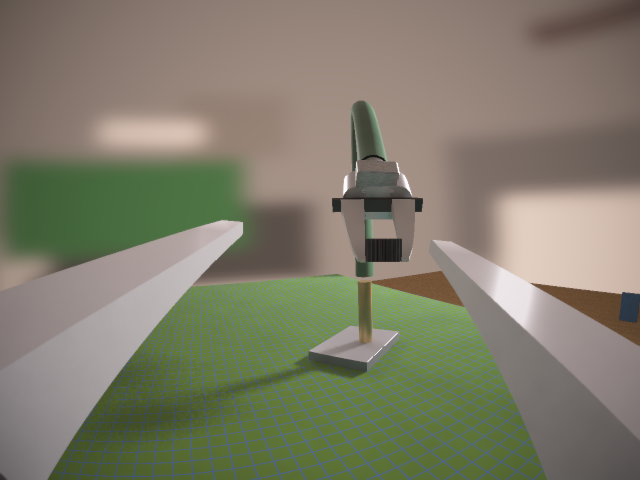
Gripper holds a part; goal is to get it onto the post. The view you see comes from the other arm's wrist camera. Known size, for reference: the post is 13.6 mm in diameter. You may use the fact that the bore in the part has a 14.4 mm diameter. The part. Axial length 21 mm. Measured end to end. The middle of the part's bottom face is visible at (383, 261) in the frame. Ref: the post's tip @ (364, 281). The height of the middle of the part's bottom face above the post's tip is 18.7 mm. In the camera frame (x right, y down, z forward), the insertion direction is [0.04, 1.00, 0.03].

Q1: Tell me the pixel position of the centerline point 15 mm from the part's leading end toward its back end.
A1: (383, 245)

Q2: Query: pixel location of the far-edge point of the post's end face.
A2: (364, 279)

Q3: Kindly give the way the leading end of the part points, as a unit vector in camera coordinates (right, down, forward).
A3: [0.00, 1.00, -0.03]

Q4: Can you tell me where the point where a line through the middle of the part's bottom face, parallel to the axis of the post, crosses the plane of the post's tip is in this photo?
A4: (383, 280)

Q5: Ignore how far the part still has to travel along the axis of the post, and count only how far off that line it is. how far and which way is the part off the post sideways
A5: 18.6 mm right

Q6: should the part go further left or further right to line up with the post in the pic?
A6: further left

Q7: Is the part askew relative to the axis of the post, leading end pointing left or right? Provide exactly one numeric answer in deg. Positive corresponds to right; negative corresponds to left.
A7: -2

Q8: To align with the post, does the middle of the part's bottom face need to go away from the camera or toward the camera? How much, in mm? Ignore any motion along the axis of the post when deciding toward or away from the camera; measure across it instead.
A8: Unclear from this view: somewhere between 6.0 mm toward and 17.0 mm away. I'd look again from closer, or from another side.
